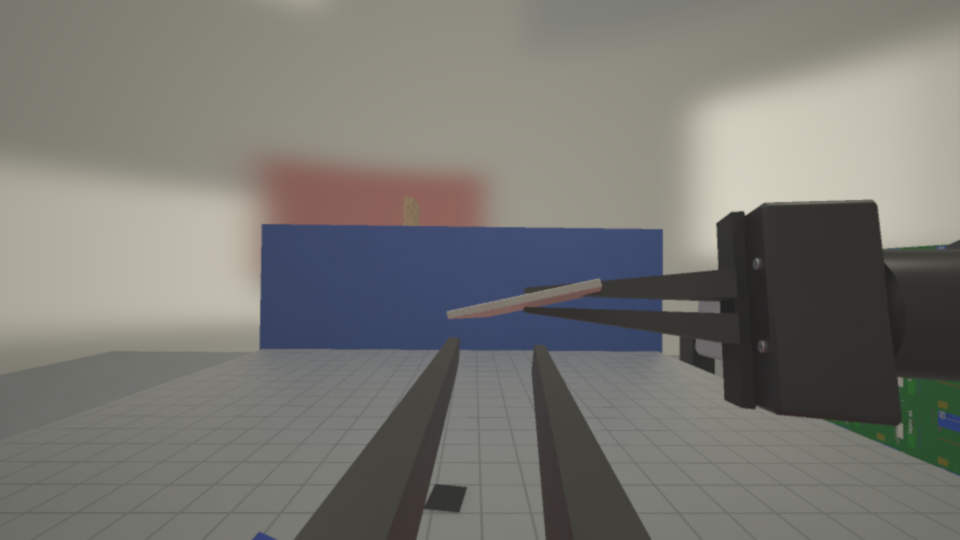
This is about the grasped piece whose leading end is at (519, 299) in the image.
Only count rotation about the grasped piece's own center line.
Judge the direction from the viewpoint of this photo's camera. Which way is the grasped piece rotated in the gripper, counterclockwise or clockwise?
counterclockwise

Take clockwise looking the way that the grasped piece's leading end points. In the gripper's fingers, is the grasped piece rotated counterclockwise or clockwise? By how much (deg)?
clockwise, 13°

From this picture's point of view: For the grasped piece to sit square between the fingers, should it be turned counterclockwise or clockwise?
clockwise

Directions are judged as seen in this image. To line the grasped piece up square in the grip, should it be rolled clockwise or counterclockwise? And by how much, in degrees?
clockwise, 13°
